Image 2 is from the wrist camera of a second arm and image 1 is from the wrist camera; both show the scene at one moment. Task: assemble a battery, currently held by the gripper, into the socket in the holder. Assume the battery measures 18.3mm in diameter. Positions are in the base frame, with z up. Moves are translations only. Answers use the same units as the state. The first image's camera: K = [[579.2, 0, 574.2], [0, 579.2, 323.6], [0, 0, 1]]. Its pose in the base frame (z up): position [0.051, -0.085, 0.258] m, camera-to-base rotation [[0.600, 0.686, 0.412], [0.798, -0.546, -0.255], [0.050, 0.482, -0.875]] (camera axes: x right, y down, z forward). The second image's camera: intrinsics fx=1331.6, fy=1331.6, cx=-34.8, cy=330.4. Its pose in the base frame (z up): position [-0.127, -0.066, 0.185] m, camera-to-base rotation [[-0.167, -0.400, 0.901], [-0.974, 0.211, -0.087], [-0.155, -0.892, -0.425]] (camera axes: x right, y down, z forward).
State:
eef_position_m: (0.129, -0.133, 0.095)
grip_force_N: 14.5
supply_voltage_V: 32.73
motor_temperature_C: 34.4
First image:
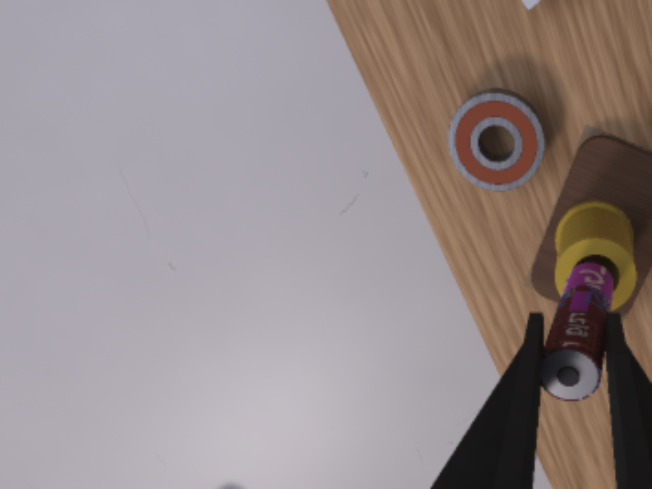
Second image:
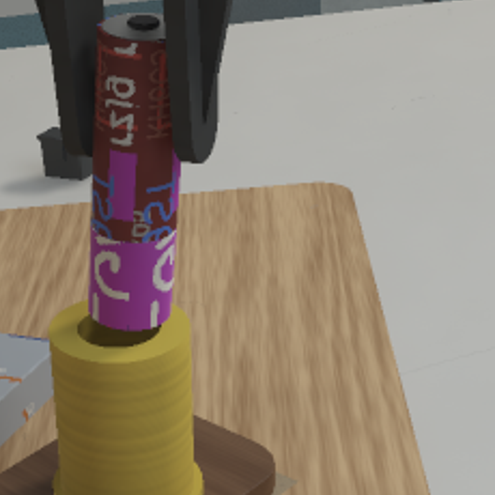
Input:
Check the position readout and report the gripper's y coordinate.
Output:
-0.133 m
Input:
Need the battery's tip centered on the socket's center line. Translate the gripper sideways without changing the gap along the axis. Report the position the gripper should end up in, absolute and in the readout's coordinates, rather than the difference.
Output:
(0.129, -0.130, 0.095)
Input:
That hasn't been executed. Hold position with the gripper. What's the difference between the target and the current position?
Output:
(0.000, 0.000, 0.000)
